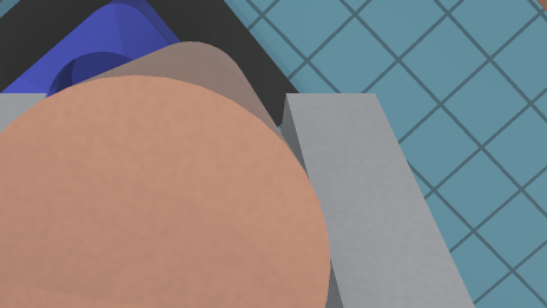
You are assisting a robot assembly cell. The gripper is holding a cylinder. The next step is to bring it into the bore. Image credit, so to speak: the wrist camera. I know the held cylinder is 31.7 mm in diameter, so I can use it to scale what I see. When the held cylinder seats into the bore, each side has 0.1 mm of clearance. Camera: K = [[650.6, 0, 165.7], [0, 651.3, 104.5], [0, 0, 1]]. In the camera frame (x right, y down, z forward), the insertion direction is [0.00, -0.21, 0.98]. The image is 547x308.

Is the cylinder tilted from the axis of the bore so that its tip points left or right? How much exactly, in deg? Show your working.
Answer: Tip at [190, 100]
50 mm back along its center line: [181, 128]
If it were straight, that would be at [199, 151]
The difference has a component of 18.5 px left
At about 5.12 px/mm, that's 18.5 / 5.12 = 3.6 mm
Its back end leans asin(3.6 / 50) = 4° that way, so its tip points right
Answer: Right, 4 degrees

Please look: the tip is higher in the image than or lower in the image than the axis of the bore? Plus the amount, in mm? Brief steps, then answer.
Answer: Tip at [190, 100], bore at [103, 108]
Gap along the axis ≈ 4.8 mm
Pushed straight in, it lands at [189, 96]
Its miss has a component of 11.7 px toward the top of the picture
Scale that way ≈ 3.52 px/mm
Offset = 11.7 / 3.52 = 3.3 mm
Answer: Higher, 3.3 mm

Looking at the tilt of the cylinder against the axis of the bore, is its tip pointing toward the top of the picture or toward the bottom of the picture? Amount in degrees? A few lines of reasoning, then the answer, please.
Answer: Tip at [190, 100]
50 mm back along its center line: [181, 128]
If it were straight, that would be at [199, 151]
The difference has a component of 21.9 px toward the top of the picture
At about 4.96 px/mm, that's 21.9 / 4.96 = 4.4 mm
Its back end leans asin(4.4 / 50) = 5° that way, so its tip points toward the bottom of the picture
Answer: Down, 5 degrees
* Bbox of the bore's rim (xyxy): [46, 51, 160, 163]
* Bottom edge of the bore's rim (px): [104, 163]
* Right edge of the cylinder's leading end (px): [249, 100]
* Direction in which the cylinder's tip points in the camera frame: [0.07, -0.12, 0.99]
